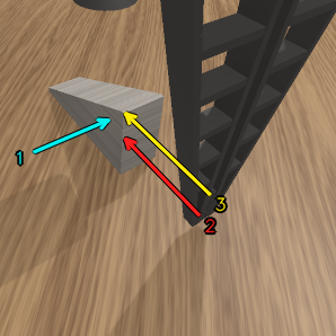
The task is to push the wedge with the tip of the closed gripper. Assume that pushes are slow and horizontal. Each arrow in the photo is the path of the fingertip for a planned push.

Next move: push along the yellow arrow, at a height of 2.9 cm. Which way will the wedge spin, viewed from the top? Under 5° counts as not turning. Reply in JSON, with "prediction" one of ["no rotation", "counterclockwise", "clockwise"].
{"prediction": "no rotation"}
